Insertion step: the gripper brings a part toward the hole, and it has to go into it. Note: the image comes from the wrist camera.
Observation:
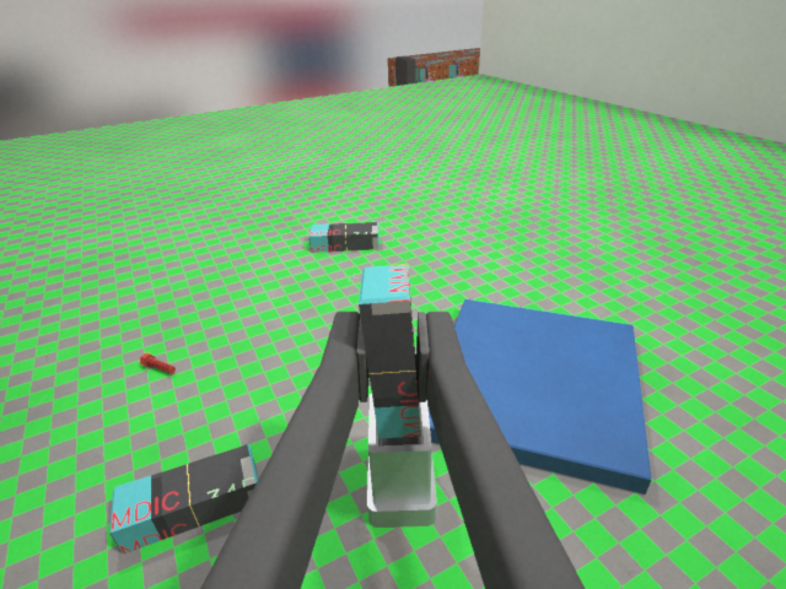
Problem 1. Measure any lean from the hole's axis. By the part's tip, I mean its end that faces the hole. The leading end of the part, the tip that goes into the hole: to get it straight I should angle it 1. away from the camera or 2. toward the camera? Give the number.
1
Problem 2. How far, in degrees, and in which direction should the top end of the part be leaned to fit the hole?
3.3° to the right
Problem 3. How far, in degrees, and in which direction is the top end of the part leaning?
3.3° to the left
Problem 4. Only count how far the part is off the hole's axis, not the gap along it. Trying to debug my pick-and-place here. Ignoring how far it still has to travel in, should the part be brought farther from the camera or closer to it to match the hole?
Farther
